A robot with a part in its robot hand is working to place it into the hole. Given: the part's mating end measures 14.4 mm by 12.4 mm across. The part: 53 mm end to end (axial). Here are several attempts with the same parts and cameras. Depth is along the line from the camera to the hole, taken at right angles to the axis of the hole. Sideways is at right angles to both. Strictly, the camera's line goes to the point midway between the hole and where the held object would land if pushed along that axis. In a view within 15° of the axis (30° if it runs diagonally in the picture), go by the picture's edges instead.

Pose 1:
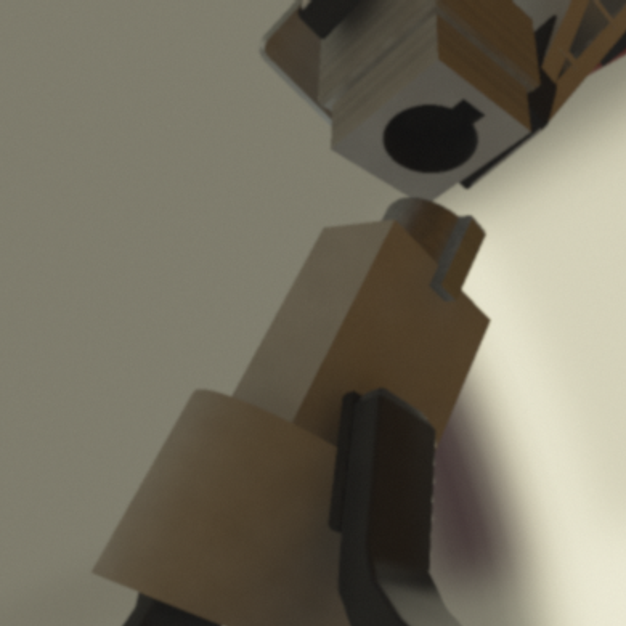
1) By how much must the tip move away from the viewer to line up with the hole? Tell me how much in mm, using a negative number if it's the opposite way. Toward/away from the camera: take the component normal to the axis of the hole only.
2.2

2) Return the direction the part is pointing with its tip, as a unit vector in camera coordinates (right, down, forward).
[0.35, -0.86, 0.37]

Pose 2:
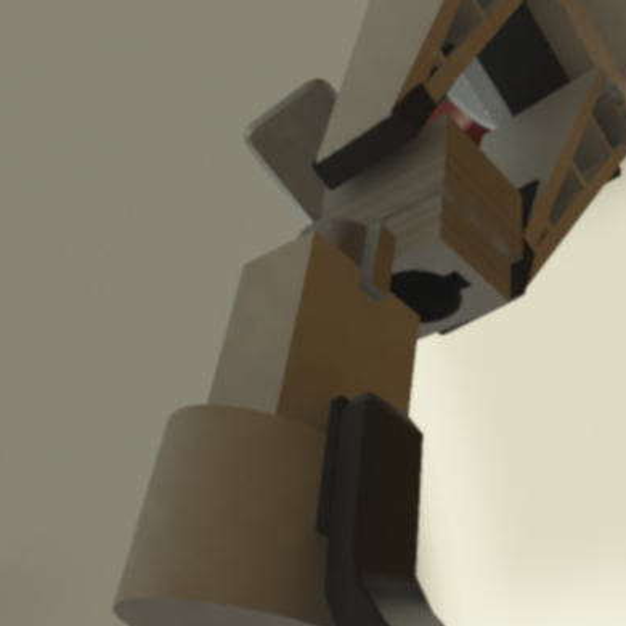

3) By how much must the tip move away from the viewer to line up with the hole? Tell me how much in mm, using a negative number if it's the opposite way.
12.4

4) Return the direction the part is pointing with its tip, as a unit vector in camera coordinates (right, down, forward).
[0.04, -0.85, 0.53]

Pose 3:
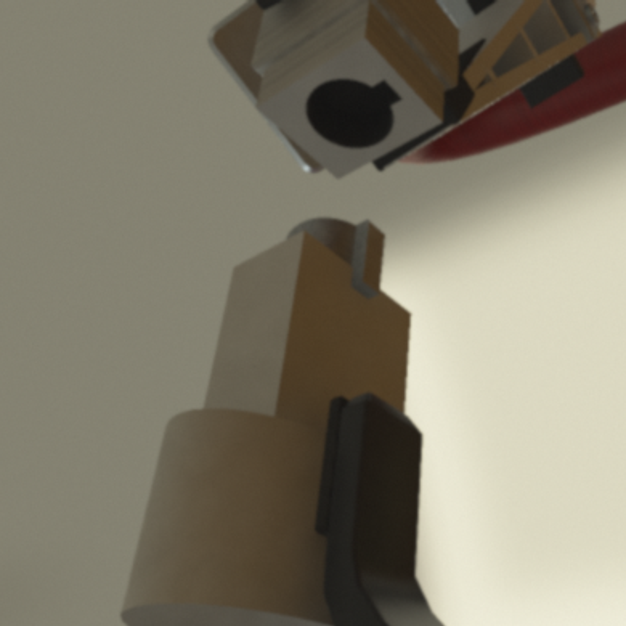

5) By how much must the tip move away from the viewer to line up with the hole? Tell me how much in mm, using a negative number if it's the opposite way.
0.0

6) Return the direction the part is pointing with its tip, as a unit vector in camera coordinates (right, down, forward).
[-0.01, -0.85, 0.52]

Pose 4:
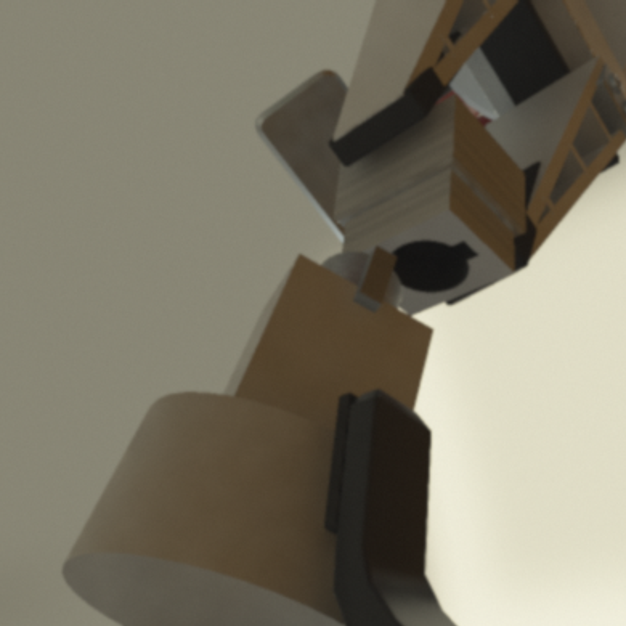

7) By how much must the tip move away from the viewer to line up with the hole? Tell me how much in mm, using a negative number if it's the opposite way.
10.4

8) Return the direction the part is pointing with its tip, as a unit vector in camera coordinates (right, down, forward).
[0.10, -0.71, 0.69]

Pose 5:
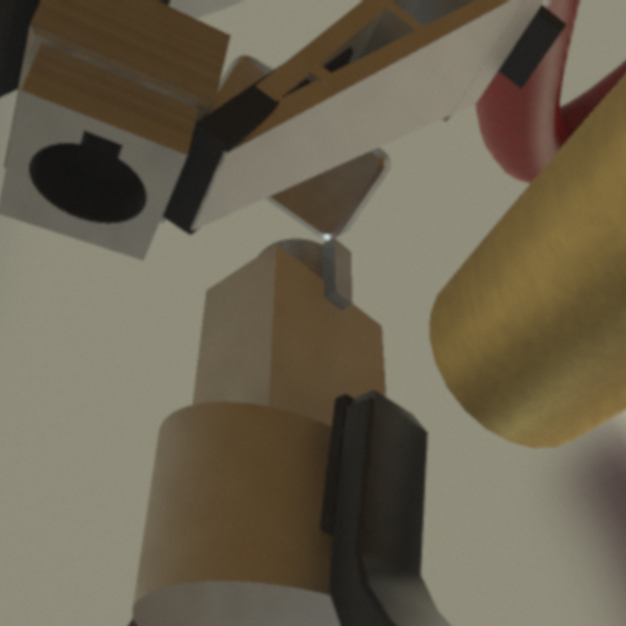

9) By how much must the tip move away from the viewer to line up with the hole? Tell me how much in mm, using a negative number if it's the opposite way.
-4.7

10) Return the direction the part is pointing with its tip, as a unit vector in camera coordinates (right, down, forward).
[-0.14, -0.78, 0.61]

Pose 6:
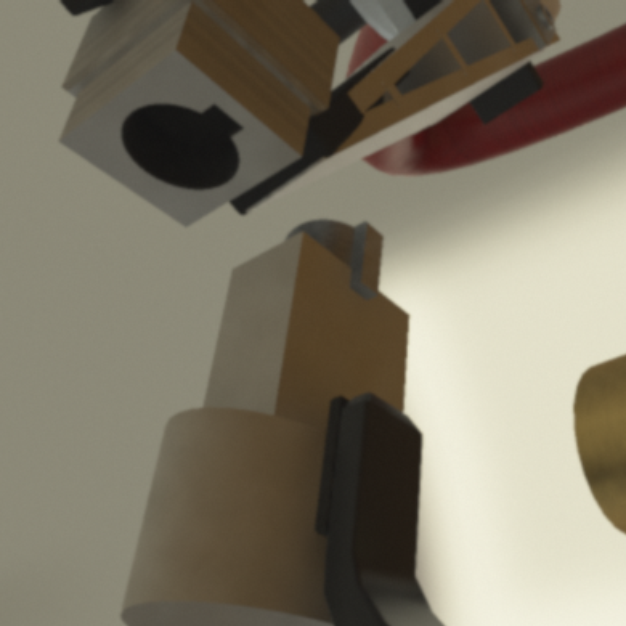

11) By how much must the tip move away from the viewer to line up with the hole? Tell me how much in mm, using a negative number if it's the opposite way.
-10.7

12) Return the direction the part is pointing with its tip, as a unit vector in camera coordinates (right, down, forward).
[-0.01, -0.85, 0.53]

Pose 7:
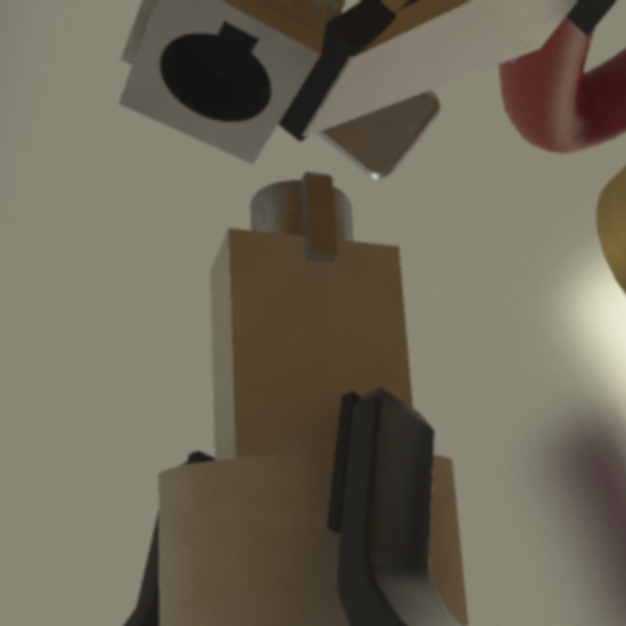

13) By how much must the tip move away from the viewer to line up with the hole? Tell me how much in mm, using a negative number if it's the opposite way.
-3.8

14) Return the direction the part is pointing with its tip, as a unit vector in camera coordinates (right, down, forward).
[-0.11, -0.96, 0.25]

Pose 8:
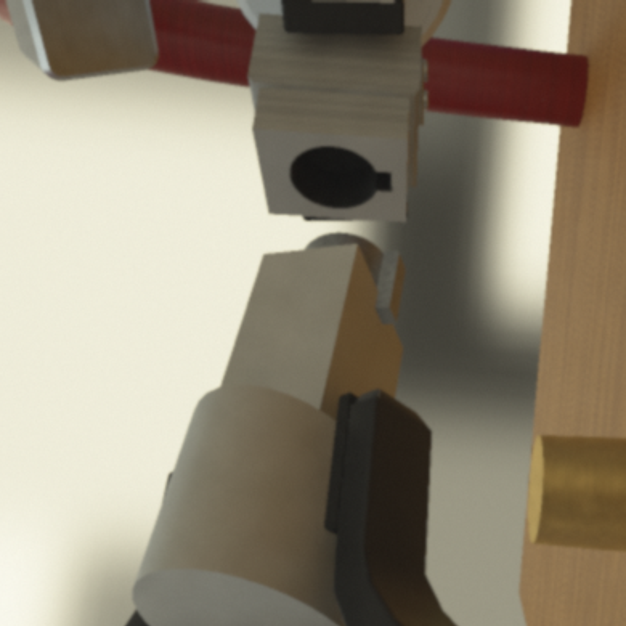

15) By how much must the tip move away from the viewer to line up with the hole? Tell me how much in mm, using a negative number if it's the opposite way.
2.7

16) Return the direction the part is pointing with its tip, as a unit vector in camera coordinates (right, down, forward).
[0.05, -0.79, 0.61]
